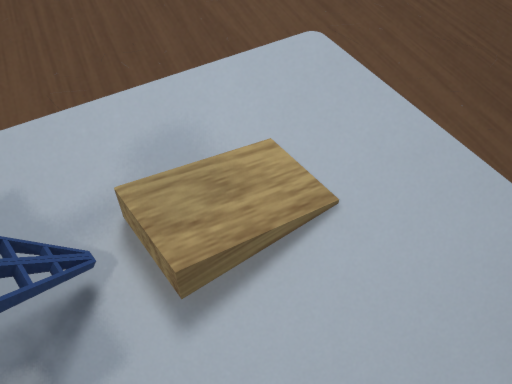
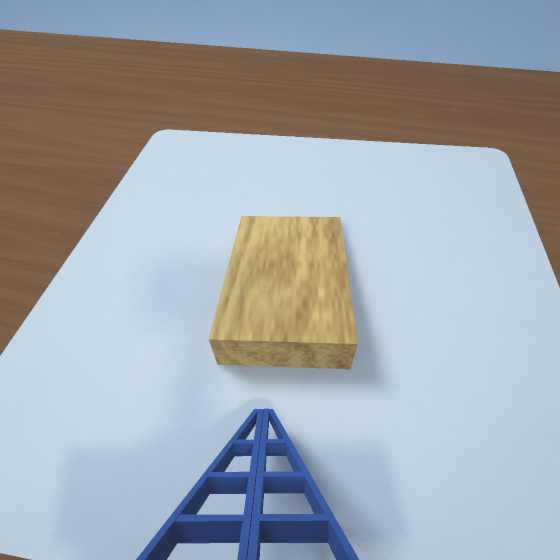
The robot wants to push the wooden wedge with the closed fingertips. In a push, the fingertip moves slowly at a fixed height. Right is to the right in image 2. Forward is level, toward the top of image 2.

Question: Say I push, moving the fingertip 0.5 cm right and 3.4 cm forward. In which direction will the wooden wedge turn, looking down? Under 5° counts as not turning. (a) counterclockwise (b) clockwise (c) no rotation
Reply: c

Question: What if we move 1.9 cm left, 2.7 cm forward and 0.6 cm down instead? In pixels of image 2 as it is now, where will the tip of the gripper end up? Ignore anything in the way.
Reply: (221, 355)
